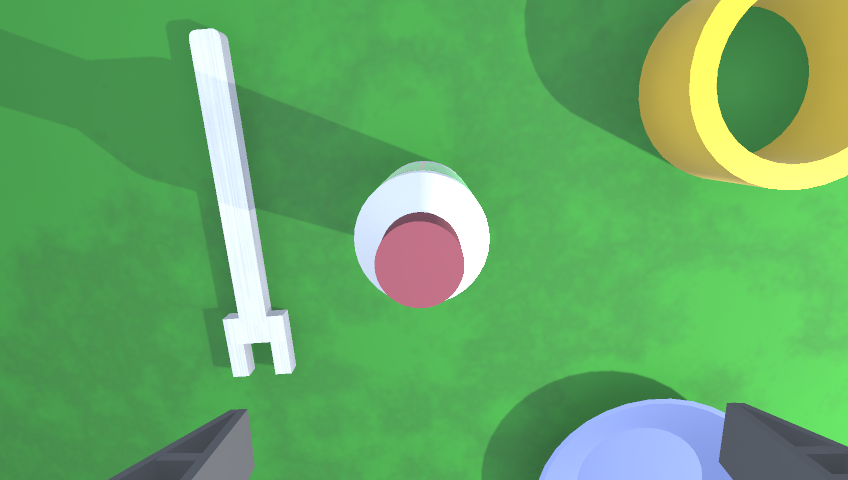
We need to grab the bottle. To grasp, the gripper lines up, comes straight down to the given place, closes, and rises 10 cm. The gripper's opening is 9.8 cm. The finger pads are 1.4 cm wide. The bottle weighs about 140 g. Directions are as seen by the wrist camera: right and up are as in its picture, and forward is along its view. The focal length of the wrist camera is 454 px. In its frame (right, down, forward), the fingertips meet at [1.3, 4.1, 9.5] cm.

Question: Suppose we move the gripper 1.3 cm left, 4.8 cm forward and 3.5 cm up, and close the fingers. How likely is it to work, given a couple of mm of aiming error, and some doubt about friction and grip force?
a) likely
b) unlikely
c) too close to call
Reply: c

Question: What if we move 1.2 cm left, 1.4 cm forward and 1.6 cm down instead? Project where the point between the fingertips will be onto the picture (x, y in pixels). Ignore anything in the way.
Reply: [428, 477]

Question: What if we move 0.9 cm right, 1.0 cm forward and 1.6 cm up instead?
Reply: [517, 346]

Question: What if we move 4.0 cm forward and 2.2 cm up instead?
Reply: [466, 301]

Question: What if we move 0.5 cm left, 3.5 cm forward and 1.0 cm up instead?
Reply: [449, 347]

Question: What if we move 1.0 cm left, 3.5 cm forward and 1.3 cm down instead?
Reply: [433, 428]

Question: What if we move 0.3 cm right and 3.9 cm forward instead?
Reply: [475, 378]
